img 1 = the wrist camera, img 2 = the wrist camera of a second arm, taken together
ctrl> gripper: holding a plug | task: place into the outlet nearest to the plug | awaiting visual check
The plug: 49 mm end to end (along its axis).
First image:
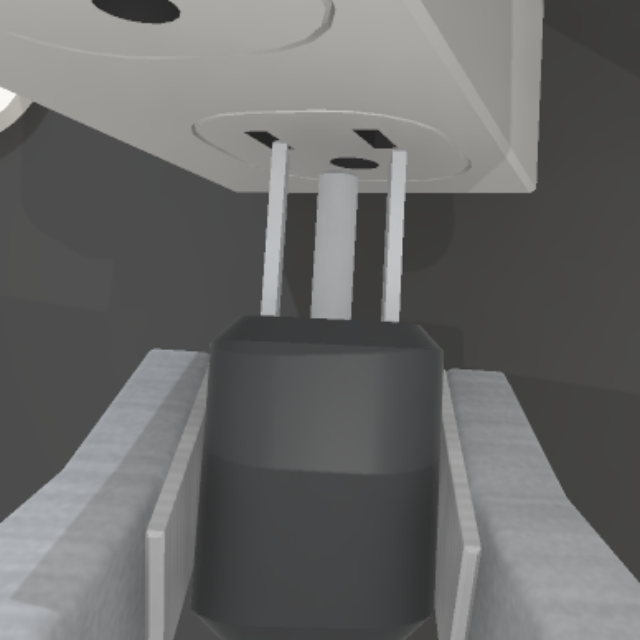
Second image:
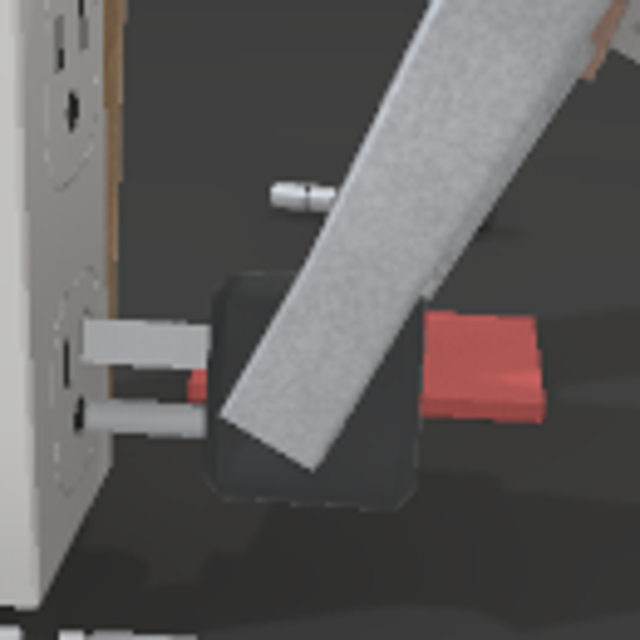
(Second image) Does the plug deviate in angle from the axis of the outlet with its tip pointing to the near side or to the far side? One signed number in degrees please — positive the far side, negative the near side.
-1

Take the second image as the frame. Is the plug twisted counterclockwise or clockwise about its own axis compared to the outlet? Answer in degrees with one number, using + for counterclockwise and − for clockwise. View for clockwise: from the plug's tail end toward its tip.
-21

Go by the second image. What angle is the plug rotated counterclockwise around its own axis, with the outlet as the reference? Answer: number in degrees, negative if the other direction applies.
-21
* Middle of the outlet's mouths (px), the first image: (337, 151)
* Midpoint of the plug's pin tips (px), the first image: (339, 162)
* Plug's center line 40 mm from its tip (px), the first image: (319, 519)
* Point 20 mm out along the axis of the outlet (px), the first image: (325, 322)
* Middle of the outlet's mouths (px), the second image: (78, 380)
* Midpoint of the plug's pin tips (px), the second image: (89, 374)
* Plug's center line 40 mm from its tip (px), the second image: (359, 392)
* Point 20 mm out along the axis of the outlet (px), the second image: (212, 390)
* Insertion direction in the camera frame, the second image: [-0.98, -0.07, 0.16]
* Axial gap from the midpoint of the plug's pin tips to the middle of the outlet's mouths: 1.5 mm
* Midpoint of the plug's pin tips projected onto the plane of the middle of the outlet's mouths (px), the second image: (79, 373)
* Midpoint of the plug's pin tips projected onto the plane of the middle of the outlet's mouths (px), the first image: (340, 149)

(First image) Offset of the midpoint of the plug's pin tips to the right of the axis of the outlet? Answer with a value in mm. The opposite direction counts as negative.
+0.3
